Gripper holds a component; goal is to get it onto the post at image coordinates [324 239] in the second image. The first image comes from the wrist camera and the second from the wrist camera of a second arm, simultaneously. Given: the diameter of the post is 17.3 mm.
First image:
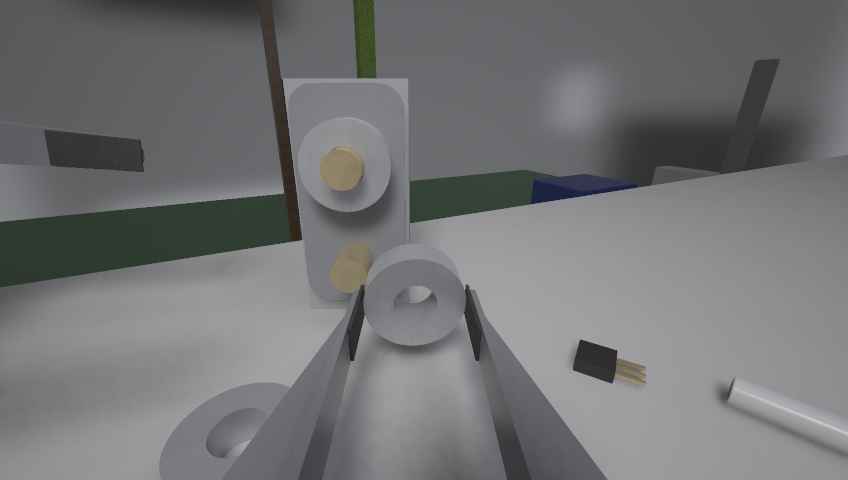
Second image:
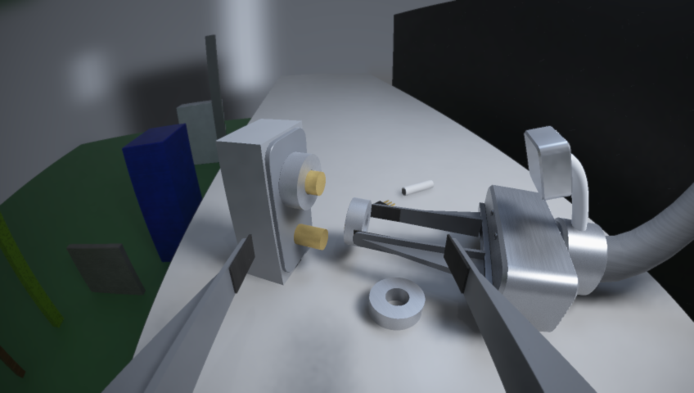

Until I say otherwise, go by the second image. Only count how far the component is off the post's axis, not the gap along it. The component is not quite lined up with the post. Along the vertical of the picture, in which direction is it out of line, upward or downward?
Upward
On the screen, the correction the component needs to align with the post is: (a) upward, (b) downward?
(b) downward
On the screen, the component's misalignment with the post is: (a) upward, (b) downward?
(a) upward
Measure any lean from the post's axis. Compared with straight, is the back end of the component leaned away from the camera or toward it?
Away from the camera
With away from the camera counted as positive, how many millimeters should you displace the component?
-23.2 mm
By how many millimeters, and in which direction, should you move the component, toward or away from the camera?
23.2 mm toward the camera
